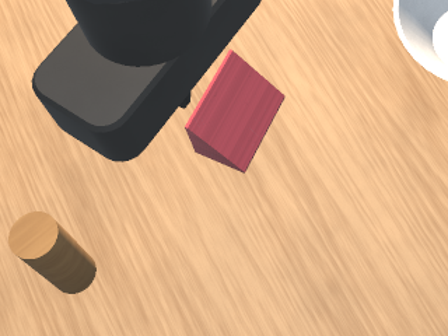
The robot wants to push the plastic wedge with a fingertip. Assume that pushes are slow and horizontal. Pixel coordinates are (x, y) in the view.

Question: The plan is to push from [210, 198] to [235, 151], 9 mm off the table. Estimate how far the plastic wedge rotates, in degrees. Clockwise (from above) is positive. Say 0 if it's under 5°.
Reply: -8
